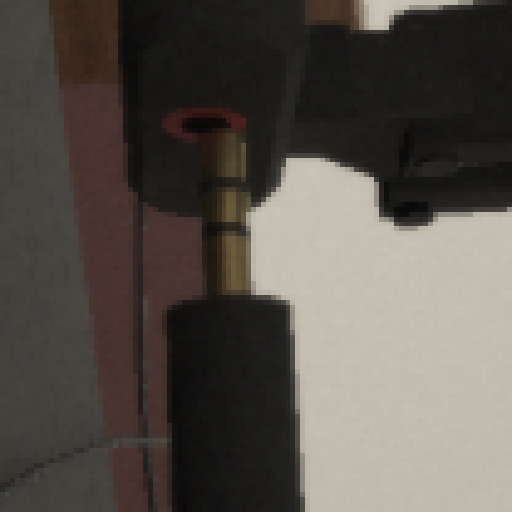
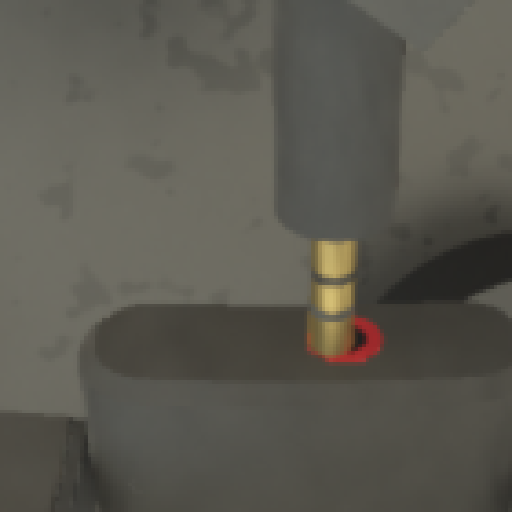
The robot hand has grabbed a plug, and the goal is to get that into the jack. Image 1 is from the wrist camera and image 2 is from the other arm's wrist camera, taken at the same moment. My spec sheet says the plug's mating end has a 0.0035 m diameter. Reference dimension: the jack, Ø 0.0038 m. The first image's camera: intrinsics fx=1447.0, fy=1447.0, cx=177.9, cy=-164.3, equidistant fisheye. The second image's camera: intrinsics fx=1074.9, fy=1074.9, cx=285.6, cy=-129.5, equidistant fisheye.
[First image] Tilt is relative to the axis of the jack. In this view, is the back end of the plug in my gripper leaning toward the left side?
No
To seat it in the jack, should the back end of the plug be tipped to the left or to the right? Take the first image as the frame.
left
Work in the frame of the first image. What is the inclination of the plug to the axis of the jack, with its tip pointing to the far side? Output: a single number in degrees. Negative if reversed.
0
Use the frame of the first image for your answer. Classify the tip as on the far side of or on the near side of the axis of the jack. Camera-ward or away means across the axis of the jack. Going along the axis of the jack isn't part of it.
Far side
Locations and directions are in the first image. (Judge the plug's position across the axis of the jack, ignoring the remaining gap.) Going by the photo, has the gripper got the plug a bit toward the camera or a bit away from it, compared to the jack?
A bit away from the camera, 1.2 mm.
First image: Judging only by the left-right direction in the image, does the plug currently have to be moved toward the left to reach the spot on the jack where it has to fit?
Yes
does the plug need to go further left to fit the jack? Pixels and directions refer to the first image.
yes
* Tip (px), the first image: (220, 132)
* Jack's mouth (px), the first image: (205, 124)
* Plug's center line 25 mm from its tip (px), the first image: (235, 462)
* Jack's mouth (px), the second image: (344, 338)
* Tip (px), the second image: (330, 346)
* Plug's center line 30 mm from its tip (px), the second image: (340, 10)
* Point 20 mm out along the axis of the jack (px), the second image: (351, 127)
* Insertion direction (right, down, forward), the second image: [0.00, 0.97, 0.25]
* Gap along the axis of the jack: 0.02 cm
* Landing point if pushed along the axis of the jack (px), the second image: (330, 348)
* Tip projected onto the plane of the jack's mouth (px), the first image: (220, 130)
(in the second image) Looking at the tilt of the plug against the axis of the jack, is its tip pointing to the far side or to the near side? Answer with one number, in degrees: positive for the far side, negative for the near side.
2
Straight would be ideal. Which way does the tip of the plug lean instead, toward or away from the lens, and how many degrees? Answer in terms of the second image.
Away from the lens, 2°
